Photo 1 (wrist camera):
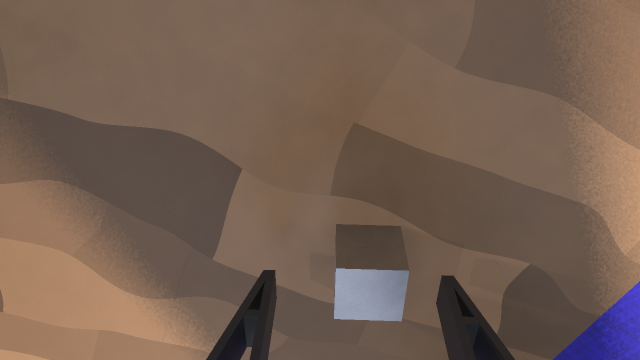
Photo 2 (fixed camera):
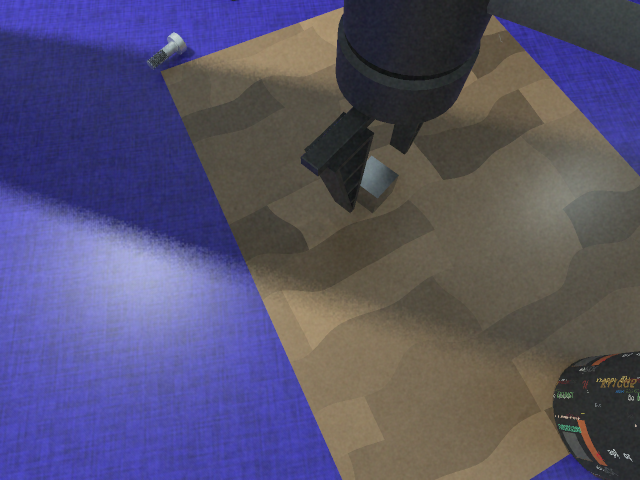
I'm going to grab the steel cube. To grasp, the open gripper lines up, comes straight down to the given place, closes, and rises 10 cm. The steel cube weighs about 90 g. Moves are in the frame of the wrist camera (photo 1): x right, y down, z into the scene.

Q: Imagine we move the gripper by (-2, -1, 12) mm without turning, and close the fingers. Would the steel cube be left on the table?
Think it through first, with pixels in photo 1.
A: Open fingertips: (274, 274) and (425, 278)
Their height above the table: 5 mm
Way in: clear.
The fingers overlap it by 18 mm from their tips.
Width at the pads: 22 mm
Once gripped, the pads press on it head-on.
Weight: about 90 g
Center of mass: (368, 271), 9 mm horizontally from the middle of where it's gripped
The pads can hold that.
Answer: No

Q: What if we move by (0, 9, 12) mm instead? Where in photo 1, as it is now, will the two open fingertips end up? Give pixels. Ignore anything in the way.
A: (279, 302) and (430, 307)

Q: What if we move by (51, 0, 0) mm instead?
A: (425, 284) and (588, 289)

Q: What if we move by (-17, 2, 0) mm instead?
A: (227, 290) and (389, 295)

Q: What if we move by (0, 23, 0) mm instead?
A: (276, 352) and (438, 357)
